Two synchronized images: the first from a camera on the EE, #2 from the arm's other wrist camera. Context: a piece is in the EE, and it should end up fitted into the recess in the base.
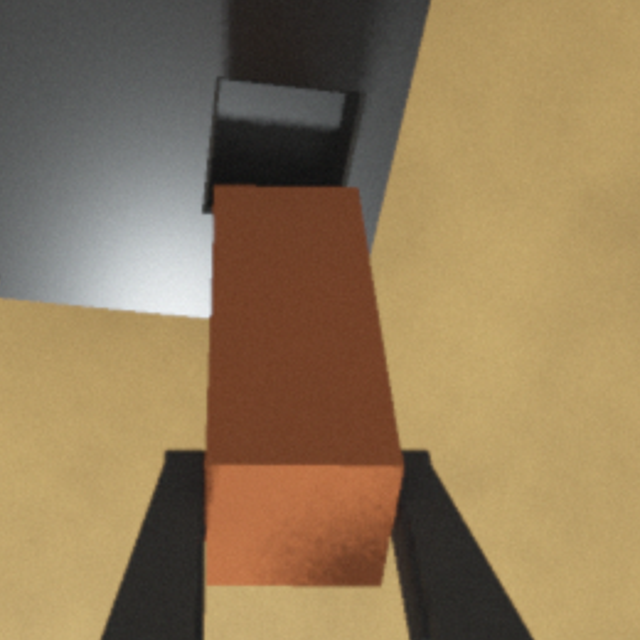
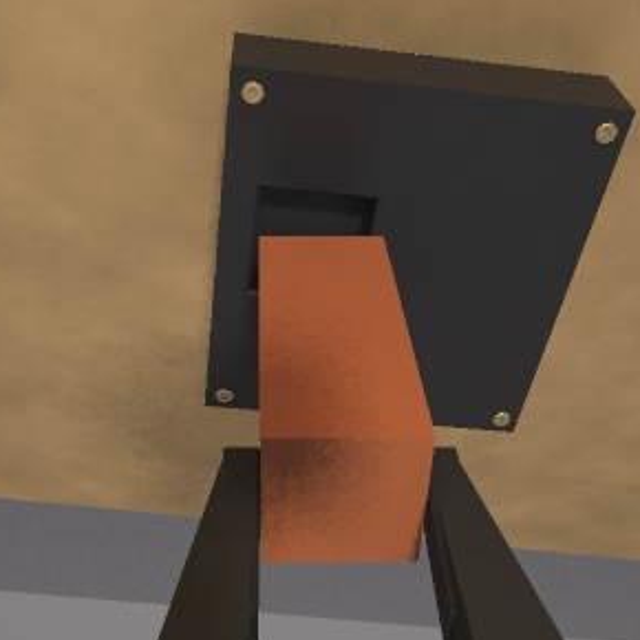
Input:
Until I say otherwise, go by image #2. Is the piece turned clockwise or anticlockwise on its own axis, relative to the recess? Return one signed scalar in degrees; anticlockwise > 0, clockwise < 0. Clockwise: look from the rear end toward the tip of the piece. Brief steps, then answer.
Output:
Across its tip, its midline runs from (260, 291) to (378, 291)
Matched to the recess, that would run from (260, 285) to (377, 296)
So it's rolled about 6° anticlockwise
=> 6
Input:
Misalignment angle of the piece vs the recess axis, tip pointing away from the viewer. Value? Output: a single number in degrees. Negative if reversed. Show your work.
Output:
If it were straight, the piece would be seen about 32° from end-on
It's seen about 28° from end-on
Its rear end leans 32 - 28 = 4° toward the viewer, so its tip points away from the viewer
=> 4
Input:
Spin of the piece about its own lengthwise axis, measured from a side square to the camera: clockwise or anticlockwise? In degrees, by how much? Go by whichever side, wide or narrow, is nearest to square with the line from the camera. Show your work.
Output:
Across its tip, its midline runs from (260, 291) to (378, 291)
Square to the camera, that would run from (261, 298) to (378, 284)
So it's rolled about 8° clockwise
=> clockwise, 8 deg
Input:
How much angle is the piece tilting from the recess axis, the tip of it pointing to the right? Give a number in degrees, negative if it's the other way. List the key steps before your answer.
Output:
Tip at (319, 291)
50 mm back along its center line: (334, 420)
If it were straight, that would be at (330, 433)
The difference has a component of 4.9 px to the right
At about 5.4 px/mm, that's 4.9 / 5.4 = 0.9 mm
Its rear end leans asin(0.9 / 50) = 1° that way, so its tip points to the left
=> -1
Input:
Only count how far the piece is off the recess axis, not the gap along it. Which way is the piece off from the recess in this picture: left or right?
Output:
right
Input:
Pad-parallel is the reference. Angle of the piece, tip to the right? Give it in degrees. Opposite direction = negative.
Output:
-1
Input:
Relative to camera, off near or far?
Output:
Near
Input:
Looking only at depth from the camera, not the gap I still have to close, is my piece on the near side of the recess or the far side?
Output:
It's on the near side.
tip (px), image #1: (283, 247)
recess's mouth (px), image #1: (280, 155)
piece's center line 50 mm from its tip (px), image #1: (292, 421)
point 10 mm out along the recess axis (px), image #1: (282, 176)
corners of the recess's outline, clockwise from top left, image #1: (220, 81), (361, 97), (334, 222), (206, 209)
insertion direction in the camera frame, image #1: [0.00, -0.66, 0.75]
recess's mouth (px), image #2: (311, 248)
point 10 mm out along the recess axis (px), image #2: (313, 267)
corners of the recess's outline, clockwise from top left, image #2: (261, 189), (378, 201), (358, 301), (250, 291)
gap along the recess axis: 29.8 mm
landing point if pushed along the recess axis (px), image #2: (315, 229)
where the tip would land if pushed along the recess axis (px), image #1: (276, 178)
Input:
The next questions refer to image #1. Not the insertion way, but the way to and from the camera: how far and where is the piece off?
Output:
5.2 mm too far from the camera
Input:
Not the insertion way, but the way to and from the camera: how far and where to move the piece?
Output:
5.2 mm closer to the camera
